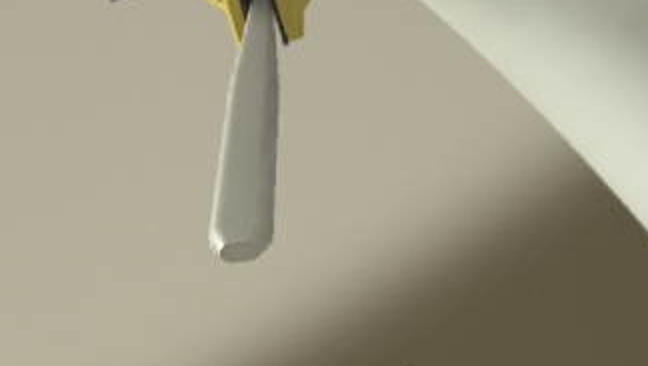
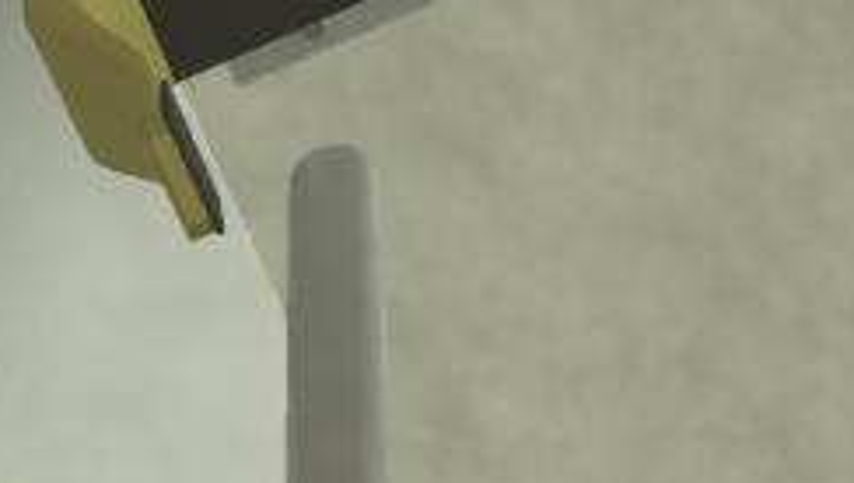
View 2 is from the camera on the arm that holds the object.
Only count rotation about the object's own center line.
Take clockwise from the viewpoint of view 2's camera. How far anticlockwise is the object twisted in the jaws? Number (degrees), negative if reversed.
+9

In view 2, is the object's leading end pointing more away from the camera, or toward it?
Away

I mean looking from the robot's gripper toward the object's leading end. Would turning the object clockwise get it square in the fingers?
Yes
